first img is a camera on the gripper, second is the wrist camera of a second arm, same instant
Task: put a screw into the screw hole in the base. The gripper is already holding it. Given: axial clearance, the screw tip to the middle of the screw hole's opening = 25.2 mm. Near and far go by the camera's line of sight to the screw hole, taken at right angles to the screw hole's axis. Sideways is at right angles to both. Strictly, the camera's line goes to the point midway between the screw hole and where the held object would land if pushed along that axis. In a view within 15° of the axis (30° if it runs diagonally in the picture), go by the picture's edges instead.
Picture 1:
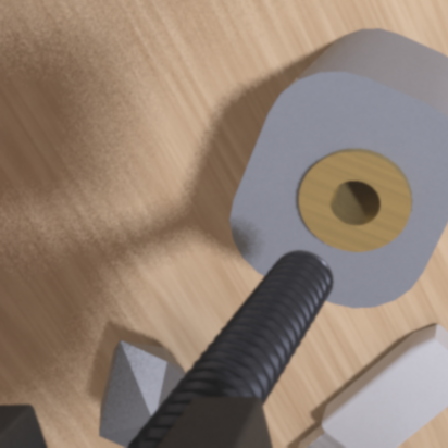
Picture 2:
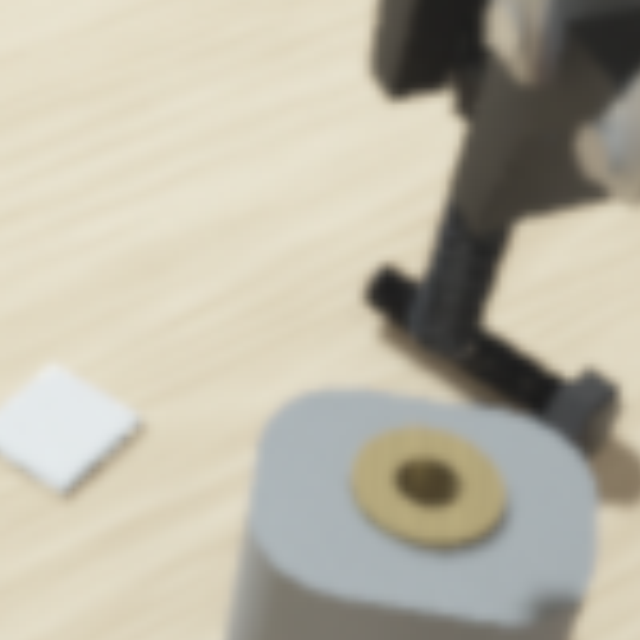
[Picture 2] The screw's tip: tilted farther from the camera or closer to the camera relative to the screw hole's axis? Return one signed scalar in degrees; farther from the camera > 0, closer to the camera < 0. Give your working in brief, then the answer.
If it were straight, the screw would be seen about 49° from end-on
It's seen about 43° from end-on
Its back end leans 49 - 43 = 6° closer to the camera, so its tip points farther from the camera
Final answer: 6
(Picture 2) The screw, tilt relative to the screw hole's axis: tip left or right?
left
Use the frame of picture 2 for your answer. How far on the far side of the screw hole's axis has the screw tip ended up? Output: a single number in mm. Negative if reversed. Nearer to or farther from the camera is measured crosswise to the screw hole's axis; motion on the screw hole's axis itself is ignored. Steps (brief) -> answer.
Picture 2: tip at (443, 332), screw hole at (428, 482)
Picture 1: tip at (304, 276), screw hole at (355, 203)
Let g be the gap along the axis, d the offset away from picture 2's camera, and s the offset to the right in picture 2
s ≈ -2.6 mm
In picture 2 it looks 16.0 mm out along the axis: 0.7 g + 0.71 d + 0.01 s = 16.0
In picture 1 it looks -2.1 mm across the axis (right is positive): 0.99 d - 0.13 s = -2.1
Solving: g = 25.4 mm, d = -2.5 mm
Final answer: -2.5
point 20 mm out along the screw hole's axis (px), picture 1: (322, 276)
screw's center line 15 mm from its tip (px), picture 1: (243, 363)
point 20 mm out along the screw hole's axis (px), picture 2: (461, 358)
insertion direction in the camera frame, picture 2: [-0.06, 0.65, 0.76]
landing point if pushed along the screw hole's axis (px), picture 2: (403, 491)
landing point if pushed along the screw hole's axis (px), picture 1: (349, 183)
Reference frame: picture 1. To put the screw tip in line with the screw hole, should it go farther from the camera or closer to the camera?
farther
